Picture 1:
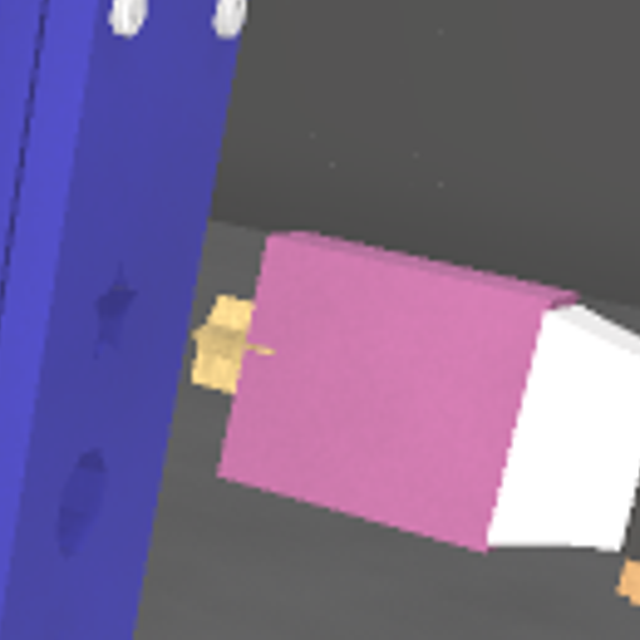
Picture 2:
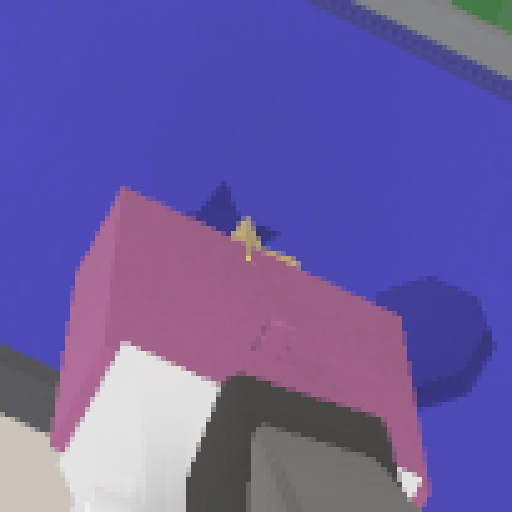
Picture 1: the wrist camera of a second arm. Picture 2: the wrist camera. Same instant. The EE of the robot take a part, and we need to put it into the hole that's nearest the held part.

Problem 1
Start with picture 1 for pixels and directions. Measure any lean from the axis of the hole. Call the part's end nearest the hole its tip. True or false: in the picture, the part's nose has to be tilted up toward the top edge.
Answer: False

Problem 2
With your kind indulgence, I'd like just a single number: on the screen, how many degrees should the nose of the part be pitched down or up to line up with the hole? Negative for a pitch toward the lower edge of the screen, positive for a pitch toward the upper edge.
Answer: -2°

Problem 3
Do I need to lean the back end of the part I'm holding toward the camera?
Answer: No.

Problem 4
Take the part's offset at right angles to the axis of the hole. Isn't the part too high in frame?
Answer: No

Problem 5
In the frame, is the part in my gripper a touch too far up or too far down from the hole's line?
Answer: down

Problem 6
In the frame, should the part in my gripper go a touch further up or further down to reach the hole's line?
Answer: up

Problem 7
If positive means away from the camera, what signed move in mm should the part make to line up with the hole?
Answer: -2.1 mm
